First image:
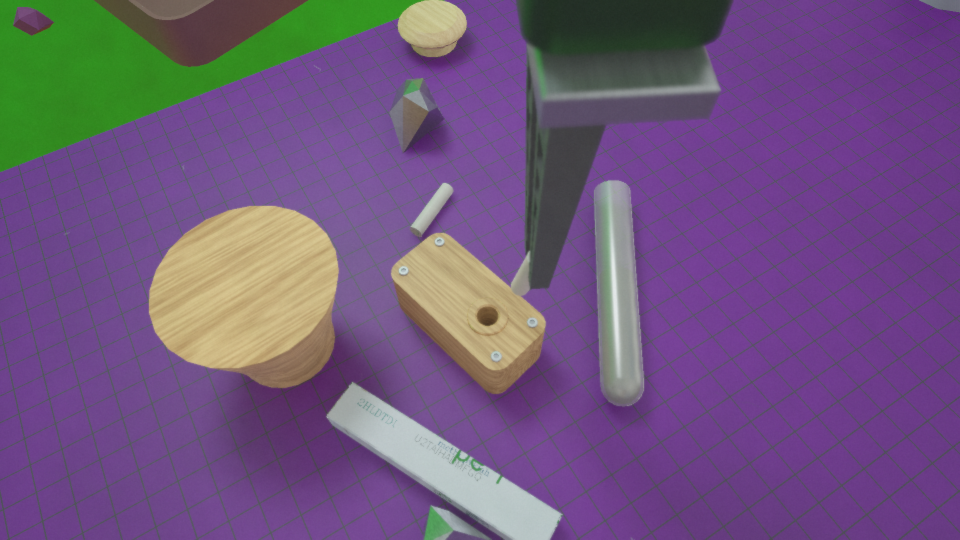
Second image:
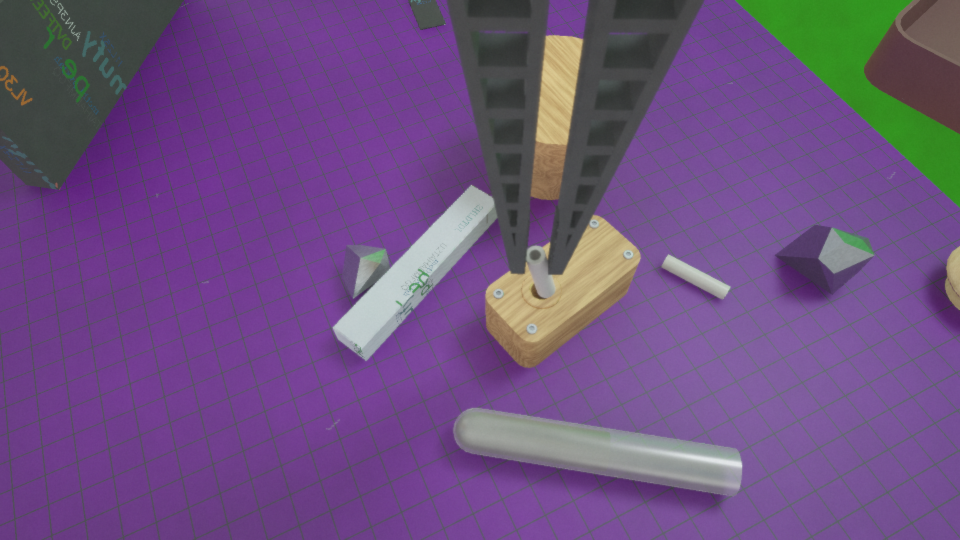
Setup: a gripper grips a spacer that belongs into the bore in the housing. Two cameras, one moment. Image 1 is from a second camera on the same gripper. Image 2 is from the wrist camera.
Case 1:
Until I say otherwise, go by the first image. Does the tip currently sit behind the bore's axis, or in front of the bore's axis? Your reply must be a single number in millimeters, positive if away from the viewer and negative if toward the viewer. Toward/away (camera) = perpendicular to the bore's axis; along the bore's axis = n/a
1.3

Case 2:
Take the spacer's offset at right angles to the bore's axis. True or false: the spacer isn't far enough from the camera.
False

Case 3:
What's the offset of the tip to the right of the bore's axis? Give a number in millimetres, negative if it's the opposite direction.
11.5

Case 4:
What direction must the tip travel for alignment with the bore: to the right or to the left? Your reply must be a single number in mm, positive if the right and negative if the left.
-11.5

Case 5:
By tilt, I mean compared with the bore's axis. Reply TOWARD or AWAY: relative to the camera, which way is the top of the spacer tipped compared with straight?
TOWARD

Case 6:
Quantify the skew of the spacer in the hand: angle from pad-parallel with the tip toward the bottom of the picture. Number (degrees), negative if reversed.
-11

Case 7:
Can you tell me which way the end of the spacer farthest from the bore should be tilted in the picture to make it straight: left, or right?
Left

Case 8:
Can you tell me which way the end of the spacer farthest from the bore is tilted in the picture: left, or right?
Right

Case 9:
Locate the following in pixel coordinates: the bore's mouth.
[487, 315]

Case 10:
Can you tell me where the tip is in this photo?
[519, 287]

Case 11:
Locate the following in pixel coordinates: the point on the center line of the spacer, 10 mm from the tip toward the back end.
[525, 278]

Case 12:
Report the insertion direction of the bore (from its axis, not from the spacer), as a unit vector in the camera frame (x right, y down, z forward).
[0.01, 0.51, 0.86]

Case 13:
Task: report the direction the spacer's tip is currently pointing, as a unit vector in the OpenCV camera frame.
[-0.13, 0.33, 0.93]

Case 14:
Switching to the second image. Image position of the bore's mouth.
[541, 289]

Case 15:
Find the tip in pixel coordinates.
[546, 289]

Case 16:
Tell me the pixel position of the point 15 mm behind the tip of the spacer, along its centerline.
[540, 273]

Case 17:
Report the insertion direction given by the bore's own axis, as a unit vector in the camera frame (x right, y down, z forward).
[0.01, 0.51, 0.86]

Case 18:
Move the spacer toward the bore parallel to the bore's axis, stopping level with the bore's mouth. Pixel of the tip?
[541, 315]

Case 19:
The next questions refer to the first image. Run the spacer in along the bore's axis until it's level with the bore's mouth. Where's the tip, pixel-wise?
[517, 313]

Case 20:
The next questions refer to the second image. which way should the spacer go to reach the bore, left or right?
left
